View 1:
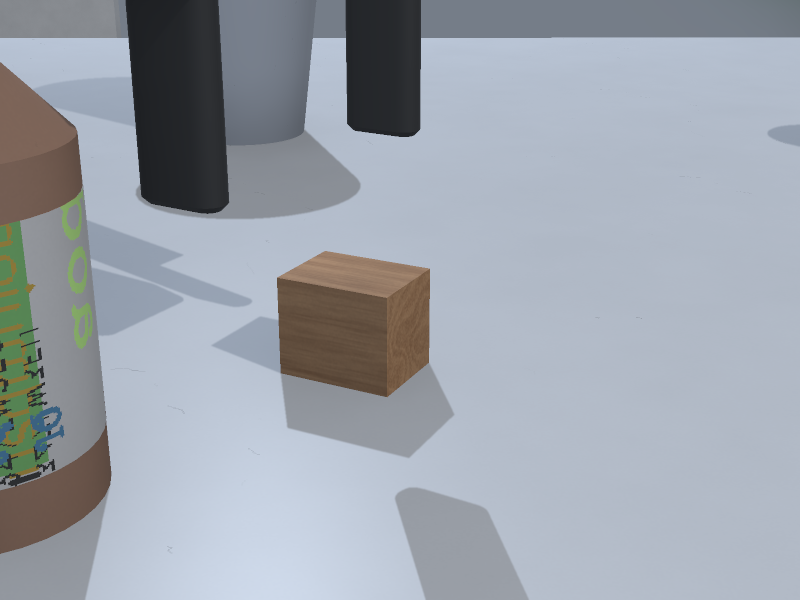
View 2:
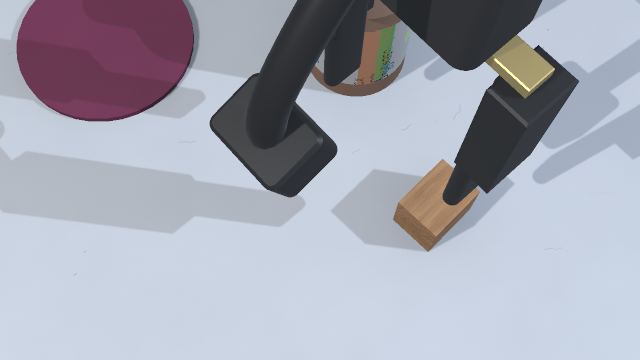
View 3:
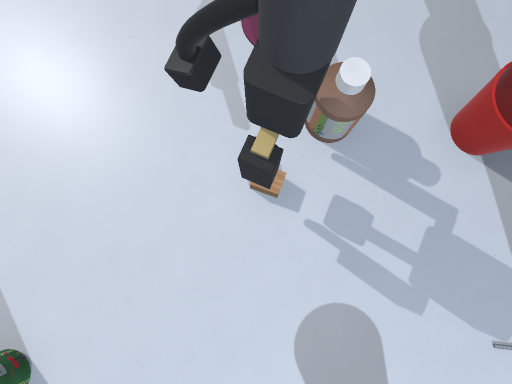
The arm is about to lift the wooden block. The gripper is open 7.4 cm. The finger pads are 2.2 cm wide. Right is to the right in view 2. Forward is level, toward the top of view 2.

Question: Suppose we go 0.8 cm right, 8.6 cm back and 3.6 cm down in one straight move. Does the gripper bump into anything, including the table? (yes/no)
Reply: no
